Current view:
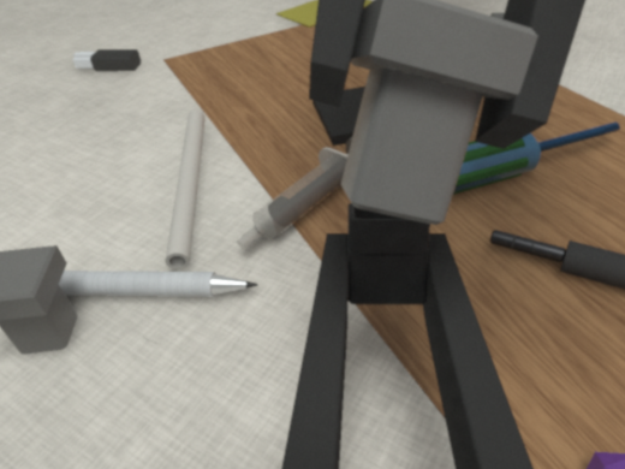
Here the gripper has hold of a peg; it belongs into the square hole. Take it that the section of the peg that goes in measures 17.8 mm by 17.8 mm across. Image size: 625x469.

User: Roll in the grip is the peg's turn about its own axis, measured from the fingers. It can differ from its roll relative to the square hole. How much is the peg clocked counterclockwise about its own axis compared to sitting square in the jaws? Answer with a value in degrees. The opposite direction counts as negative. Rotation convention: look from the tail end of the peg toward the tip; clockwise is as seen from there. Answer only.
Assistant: 7
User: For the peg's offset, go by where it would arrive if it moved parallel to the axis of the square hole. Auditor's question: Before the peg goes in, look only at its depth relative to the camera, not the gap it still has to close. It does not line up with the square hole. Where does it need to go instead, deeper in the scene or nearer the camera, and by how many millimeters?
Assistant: Deeper in the scene, 45.5 mm
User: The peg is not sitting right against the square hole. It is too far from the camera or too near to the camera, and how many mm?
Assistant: Too near to the camera, by 45.5 mm.
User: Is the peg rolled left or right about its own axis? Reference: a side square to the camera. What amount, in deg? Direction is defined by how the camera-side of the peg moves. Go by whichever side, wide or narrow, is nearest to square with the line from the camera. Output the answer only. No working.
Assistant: 15 degrees right
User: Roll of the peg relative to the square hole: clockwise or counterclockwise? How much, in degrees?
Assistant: 7 degrees counterclockwise
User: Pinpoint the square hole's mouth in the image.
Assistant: (386, 211)
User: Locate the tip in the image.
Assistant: (388, 206)
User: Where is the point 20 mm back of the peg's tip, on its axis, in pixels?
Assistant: (417, 101)
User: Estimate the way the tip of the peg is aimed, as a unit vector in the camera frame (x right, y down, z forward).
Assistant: [-0.24, 0.94, 0.25]
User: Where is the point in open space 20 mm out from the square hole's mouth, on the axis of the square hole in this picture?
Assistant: (388, 138)
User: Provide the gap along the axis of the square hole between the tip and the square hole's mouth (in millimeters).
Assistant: 11.0
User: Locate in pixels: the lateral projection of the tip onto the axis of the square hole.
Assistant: (387, 171)
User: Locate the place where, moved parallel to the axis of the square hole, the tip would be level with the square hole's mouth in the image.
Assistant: (387, 261)
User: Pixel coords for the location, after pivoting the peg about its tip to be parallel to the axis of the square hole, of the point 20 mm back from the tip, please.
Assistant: (391, 97)
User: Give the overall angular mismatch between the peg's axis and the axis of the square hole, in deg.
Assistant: 14
